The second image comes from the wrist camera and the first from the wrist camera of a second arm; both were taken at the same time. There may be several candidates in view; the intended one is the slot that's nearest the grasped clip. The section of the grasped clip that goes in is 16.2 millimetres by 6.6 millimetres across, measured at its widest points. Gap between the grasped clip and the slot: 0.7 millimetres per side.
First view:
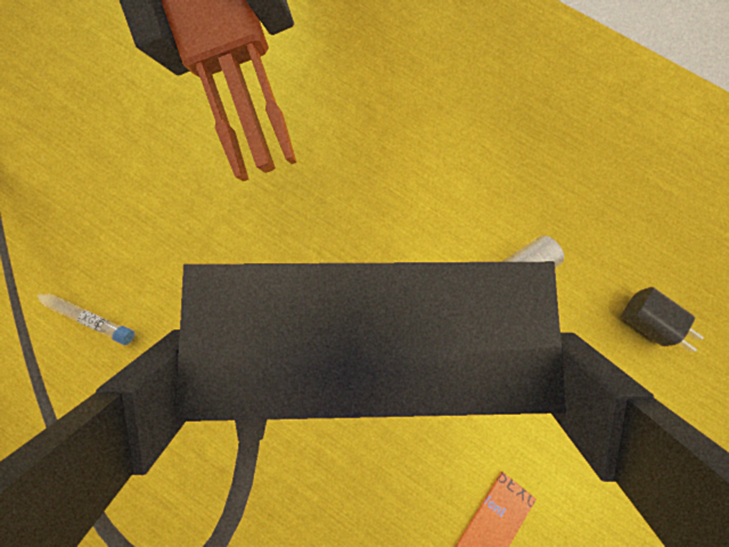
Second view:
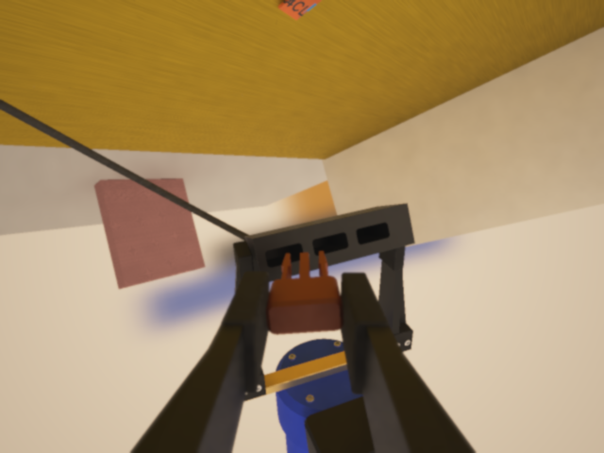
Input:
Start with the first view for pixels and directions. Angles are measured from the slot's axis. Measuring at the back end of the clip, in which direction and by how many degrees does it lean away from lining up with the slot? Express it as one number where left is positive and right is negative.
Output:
+20°
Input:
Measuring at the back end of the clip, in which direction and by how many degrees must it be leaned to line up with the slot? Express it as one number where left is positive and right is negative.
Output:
-20°
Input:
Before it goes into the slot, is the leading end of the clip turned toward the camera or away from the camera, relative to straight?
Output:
away
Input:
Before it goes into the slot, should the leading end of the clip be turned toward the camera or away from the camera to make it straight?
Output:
toward
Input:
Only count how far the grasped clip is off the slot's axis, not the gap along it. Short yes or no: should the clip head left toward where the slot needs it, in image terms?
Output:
Yes
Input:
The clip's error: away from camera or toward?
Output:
Toward the camera.
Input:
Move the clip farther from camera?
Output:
Yes
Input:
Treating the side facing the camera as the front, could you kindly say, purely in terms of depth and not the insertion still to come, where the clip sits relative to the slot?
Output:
In front of it
